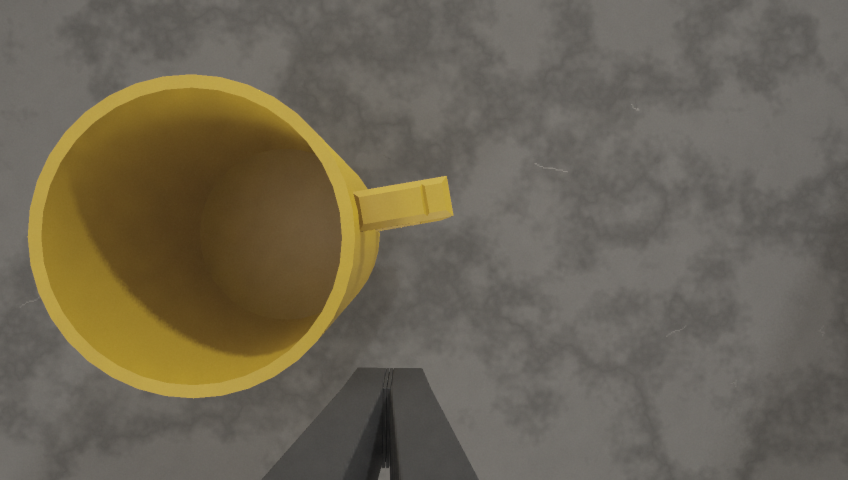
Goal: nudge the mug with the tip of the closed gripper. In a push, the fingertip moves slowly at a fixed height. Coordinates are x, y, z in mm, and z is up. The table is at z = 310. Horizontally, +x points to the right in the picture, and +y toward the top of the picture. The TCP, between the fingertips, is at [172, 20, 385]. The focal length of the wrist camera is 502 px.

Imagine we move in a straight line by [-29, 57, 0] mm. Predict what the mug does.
It slides, and turns counterclockwise by about 20° (seen from above).

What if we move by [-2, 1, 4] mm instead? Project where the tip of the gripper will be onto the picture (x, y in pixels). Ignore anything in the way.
[383, 402]

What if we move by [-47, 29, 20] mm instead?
[220, 327]

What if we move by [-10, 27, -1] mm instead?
[358, 321]

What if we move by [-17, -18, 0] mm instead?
[336, 459]
